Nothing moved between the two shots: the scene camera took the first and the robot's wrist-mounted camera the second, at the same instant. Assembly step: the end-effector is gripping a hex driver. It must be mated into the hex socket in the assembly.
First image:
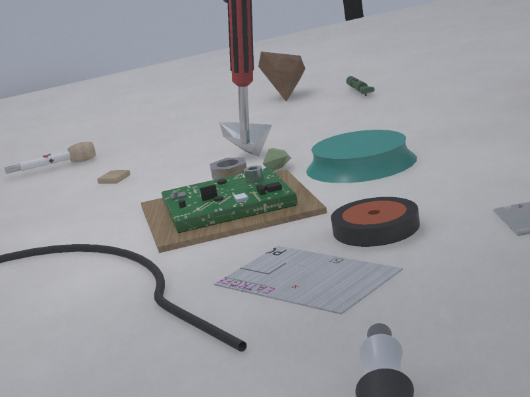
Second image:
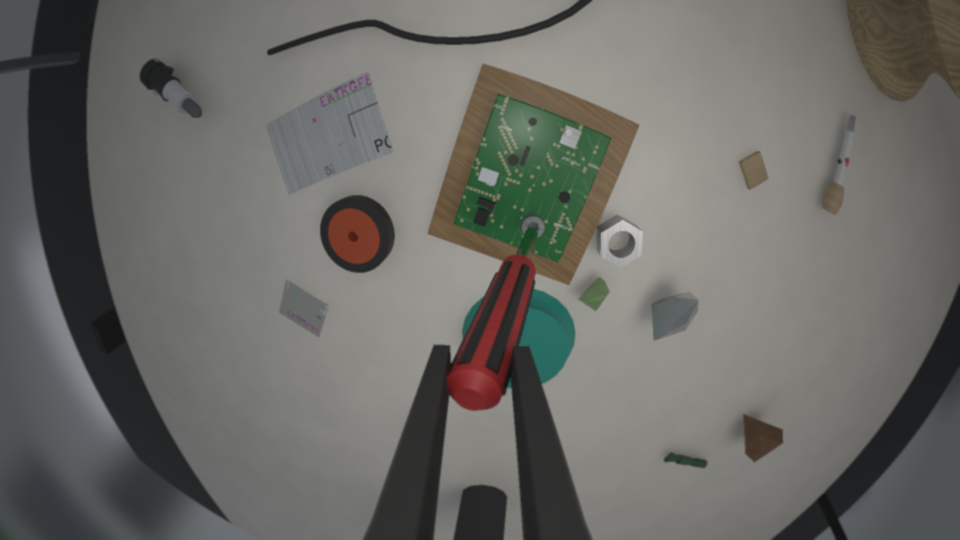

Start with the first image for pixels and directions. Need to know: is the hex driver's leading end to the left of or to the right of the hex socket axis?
left
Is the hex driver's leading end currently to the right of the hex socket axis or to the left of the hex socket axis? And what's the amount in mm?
2 mm left
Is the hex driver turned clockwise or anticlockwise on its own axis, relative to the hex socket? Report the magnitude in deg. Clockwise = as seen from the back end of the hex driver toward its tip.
6° anticlockwise
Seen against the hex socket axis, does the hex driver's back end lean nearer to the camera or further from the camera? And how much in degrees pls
5° nearer
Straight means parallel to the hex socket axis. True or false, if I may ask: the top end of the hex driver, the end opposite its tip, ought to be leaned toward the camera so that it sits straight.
False
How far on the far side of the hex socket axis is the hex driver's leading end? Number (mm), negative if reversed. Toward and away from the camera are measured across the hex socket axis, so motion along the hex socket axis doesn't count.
-3
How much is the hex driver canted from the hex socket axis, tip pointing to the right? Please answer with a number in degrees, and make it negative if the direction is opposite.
-7
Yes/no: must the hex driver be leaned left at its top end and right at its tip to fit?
yes
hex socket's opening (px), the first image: [252, 168]
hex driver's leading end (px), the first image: [245, 143]
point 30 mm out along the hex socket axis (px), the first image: [245, 125]
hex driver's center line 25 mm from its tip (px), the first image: [243, 106]
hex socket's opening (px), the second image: [533, 227]
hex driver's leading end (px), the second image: [531, 232]
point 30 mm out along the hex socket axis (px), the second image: [534, 245]
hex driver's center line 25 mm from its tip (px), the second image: [524, 252]
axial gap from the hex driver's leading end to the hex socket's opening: 19 mm
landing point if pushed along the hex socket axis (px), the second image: [531, 221]
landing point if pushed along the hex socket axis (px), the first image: [249, 170]
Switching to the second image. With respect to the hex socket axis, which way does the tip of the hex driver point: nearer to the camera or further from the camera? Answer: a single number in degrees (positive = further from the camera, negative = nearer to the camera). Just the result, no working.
-3
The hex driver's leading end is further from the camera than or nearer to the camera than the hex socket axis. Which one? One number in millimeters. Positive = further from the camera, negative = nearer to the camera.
-3
